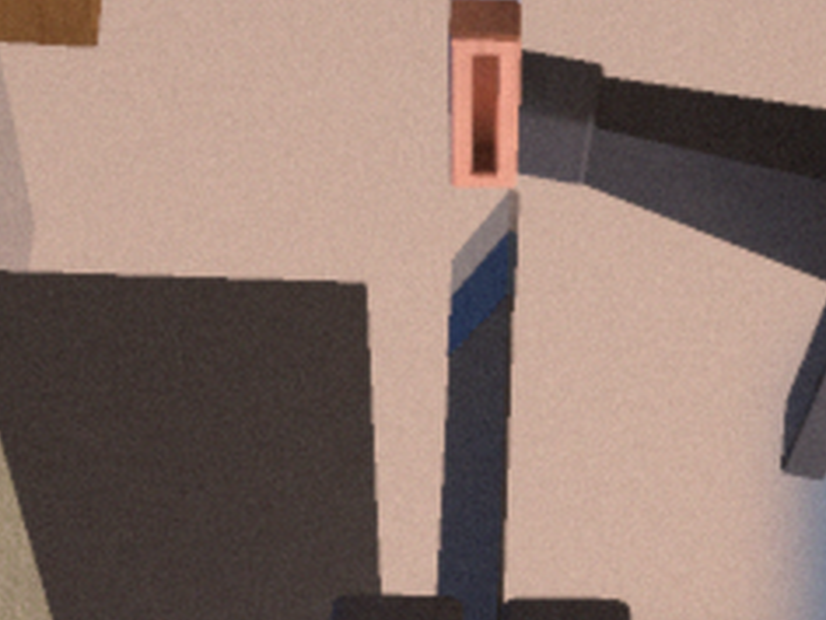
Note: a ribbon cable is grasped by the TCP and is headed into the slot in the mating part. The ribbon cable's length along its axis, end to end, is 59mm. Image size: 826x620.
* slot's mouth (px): (483, 118)
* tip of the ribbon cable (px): (484, 227)
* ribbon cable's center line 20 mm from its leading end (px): (475, 436)
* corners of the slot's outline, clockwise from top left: (471, 56), (497, 57), (494, 174), (471, 173)
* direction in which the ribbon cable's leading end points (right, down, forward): [0.03, -0.93, 0.36]
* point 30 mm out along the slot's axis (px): (473, 378)
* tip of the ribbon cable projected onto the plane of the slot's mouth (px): (487, 136)
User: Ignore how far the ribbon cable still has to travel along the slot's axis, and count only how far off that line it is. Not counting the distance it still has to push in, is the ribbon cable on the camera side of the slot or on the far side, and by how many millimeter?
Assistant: On the far side, 2 mm.
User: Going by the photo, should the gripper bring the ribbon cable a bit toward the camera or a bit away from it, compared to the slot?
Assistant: A bit toward the camera, 2 mm.
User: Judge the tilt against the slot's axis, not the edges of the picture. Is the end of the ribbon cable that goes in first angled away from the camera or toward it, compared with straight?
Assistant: toward
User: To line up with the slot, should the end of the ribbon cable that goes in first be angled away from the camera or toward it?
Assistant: away
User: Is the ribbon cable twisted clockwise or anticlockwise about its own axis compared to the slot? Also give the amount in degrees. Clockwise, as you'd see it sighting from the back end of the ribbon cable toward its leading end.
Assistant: 25° clockwise
